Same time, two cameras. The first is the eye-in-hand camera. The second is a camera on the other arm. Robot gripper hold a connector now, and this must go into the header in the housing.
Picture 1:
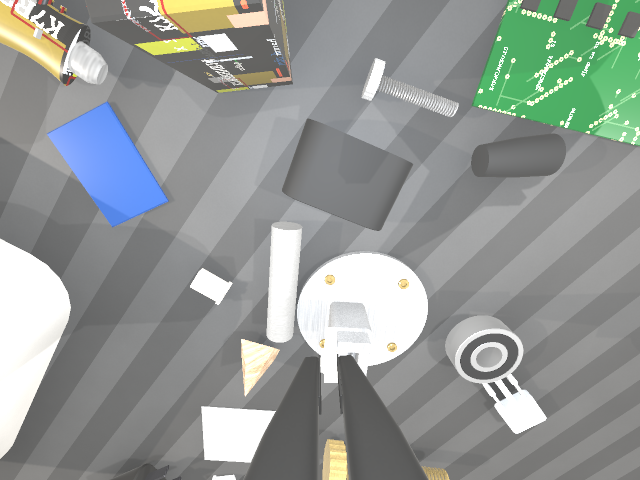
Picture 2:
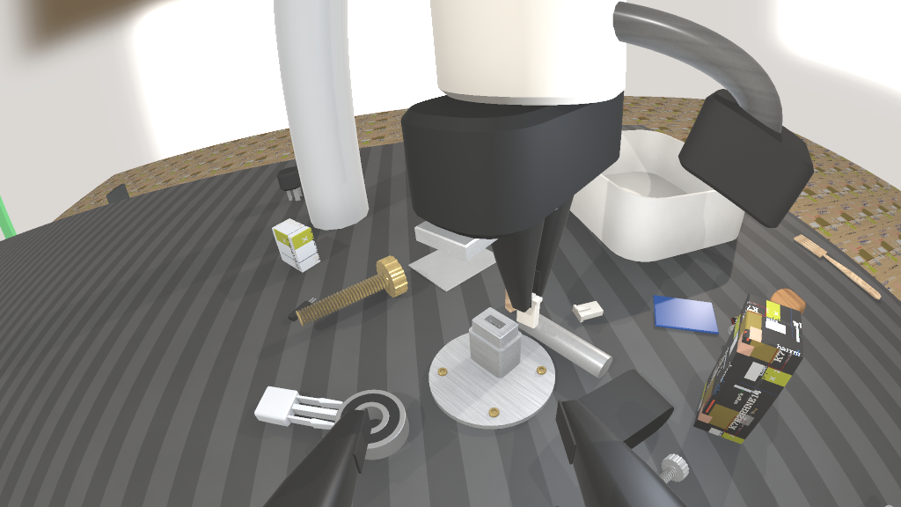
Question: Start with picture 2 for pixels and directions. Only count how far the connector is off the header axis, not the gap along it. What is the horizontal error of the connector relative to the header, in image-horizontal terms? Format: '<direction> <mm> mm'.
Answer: right 17.0 mm

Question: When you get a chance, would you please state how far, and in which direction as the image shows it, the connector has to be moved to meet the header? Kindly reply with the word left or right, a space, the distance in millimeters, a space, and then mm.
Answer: left 17.0 mm

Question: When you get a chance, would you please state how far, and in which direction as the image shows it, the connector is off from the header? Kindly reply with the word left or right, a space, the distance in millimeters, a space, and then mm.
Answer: right 17.0 mm

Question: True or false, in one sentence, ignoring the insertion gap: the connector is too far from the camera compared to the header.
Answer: False, it is not too far from the camera.

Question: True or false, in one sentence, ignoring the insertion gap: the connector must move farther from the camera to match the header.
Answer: True, it must move farther from the camera.

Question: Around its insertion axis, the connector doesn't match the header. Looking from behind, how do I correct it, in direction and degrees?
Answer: Clockwise by 6°

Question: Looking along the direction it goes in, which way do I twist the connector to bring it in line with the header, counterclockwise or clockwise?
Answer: Twist it 6° clockwise.

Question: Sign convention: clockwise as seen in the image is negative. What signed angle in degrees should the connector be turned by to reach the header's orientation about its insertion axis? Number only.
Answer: -6
